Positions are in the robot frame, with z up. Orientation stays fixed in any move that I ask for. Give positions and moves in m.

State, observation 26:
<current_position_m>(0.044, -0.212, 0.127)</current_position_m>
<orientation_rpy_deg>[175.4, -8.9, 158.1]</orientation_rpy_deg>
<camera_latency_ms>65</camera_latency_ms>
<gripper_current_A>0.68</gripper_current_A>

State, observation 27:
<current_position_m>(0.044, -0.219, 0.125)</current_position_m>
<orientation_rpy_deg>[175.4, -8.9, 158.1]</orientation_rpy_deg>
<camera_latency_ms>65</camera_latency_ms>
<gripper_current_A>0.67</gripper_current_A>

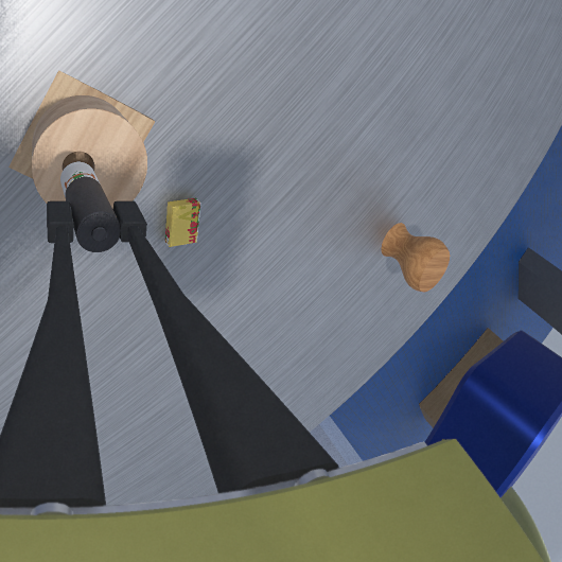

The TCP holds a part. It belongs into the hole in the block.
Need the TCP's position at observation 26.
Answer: (0.044, -0.212, 0.127)
